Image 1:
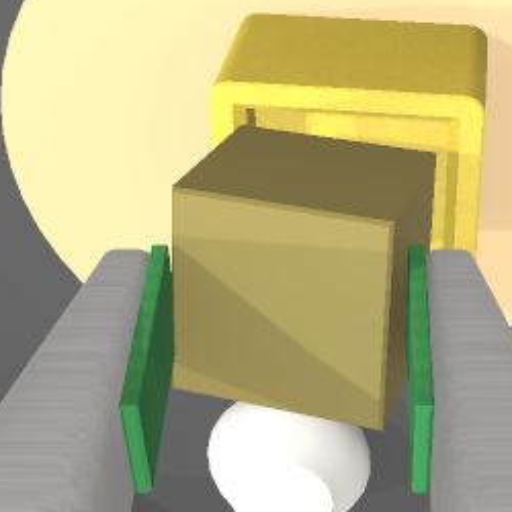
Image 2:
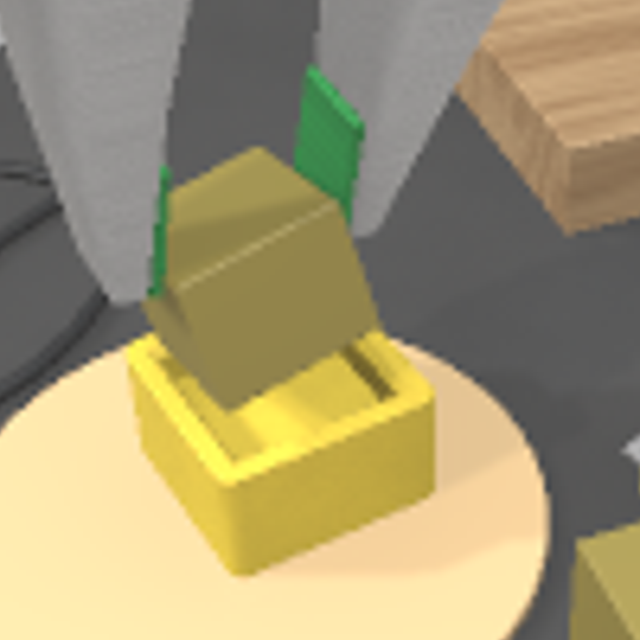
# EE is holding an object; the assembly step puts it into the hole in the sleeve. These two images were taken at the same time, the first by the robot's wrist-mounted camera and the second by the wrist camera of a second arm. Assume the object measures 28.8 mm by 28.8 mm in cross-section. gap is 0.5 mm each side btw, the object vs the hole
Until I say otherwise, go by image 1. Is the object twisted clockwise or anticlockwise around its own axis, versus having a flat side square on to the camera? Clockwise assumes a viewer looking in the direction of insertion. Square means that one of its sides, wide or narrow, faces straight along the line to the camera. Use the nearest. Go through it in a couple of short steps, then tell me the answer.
Across its leading end, its midline runs from (244, 215) to (427, 245)
Square to the camera, that would run from (256, 173) to (412, 287)
So it's rolled about 30° anticlockwise
Answer: Anticlockwise

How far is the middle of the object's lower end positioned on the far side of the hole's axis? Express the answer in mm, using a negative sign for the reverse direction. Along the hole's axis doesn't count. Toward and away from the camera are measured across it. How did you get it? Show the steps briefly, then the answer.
Image 1: leading end at (334, 230), hole at (345, 205)
Image 2: leading end at (267, 336), hole at (276, 369)
Let g be the gap along the axis, d the offset away from image 1's camera, and s the offset to the right in image 1
s ≈ -0.9 mm
In image 1 it looks 3.8 mm out along the axis: 0.59 g + 0.81 d = 3.8
In image 2 it looks 5.5 mm out along the axis: 0.75 g - 0.64 d + 0.16 s = 5.5
Solving: g = 7.1 mm, d = -0.5 mm
Answer: -0.5

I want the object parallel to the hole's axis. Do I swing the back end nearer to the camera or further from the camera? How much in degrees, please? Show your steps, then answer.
Leading end at (334, 230)
20 mm back along its center line: (288, 293)
If it were straight, that would be at (313, 322)
The difference has a component of 19.8 px nearer to the camera
At about 5.95 px/mm, that's 19.8 / 5.95 = 3.3 mm
Its back end leans asin(3.3 / 20) = 9° that way, so its leading end points further from the camera
Answer: 9 degrees further

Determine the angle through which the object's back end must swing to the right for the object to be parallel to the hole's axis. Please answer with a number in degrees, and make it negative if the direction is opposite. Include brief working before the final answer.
Leading end at (334, 230)
20 mm back along its center line: (288, 293)
If it were straight, that would be at (313, 322)
The difference has a component of 30.5 px to the left
At about 7.72 px/mm, that's 30.5 / 7.72 = 4.0 mm
Its back end leans asin(4.0 / 20) = 12° that way, so its leading end points to the right
Answer: 12
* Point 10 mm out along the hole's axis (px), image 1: (336, 246)
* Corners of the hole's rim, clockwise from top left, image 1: (243, 114), (448, 127), (440, 290), (251, 276)
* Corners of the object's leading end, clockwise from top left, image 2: (163, 343), (302, 266), (378, 329), (229, 413)
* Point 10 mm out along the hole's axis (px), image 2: (272, 323)
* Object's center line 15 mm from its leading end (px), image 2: (238, 262)
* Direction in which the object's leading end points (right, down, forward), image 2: [0.27, 0.71, 0.65]
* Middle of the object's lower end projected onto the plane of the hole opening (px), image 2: (270, 368)
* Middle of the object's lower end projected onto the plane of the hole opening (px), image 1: (340, 201)
